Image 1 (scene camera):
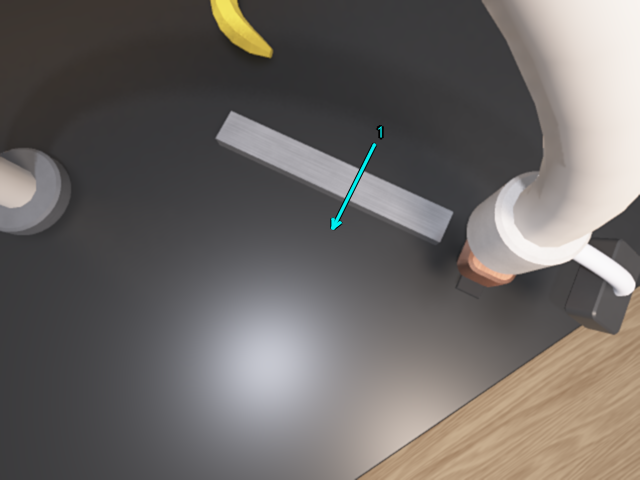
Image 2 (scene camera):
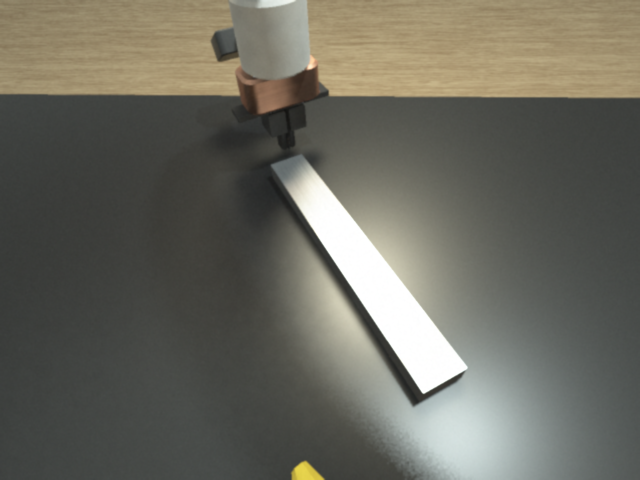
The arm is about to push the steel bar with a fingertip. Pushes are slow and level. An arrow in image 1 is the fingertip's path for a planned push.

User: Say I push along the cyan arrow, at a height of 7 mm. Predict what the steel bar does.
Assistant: It slides, and turns clockwise by about 30° (seen from above).

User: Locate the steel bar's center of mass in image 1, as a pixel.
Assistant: [331, 177]
